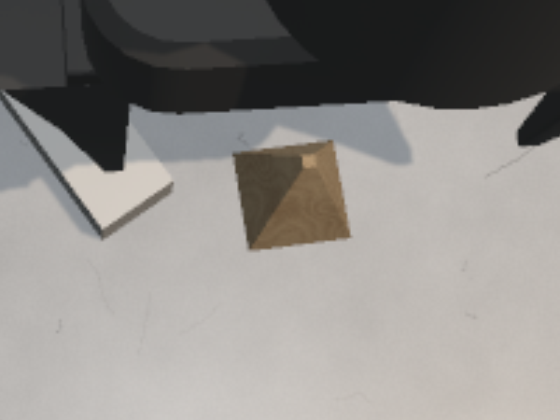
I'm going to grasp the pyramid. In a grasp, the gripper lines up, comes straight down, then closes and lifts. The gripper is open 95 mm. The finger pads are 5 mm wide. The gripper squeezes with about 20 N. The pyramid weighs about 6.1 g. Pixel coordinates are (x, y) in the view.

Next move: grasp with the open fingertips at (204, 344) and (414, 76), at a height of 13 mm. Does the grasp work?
No
